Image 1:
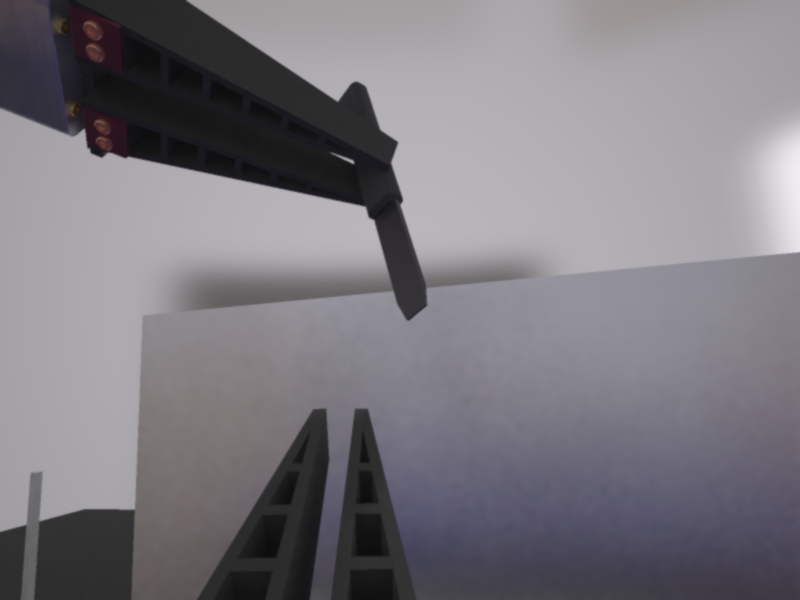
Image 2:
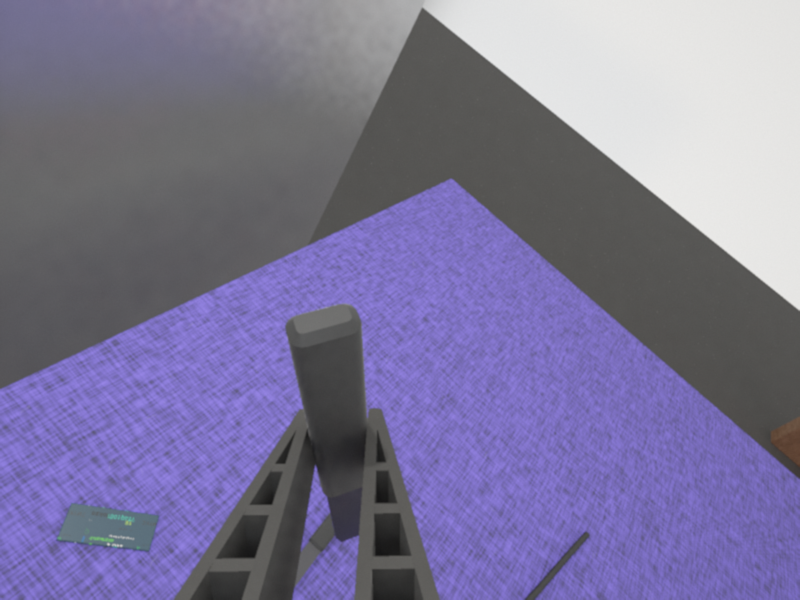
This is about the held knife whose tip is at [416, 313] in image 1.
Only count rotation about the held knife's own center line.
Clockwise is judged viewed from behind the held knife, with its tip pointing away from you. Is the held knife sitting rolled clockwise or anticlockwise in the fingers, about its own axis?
anticlockwise
